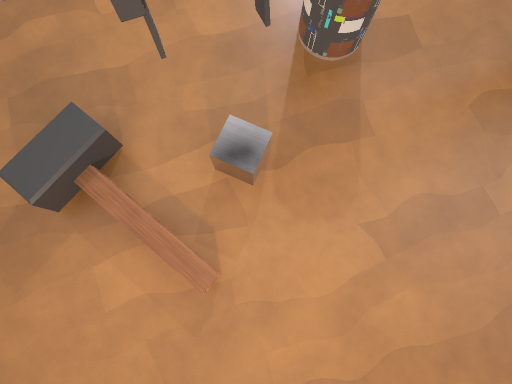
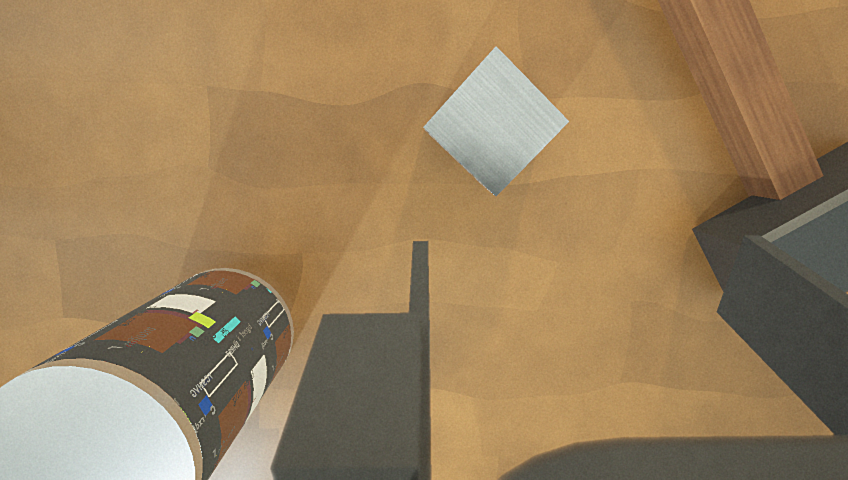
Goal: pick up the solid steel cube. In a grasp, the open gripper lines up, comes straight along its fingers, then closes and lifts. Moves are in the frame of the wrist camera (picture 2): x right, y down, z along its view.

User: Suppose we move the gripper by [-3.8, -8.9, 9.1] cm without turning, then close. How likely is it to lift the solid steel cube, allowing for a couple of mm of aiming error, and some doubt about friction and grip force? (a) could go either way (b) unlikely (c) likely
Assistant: b

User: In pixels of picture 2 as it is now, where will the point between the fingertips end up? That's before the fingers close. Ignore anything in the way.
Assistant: [411, 47]
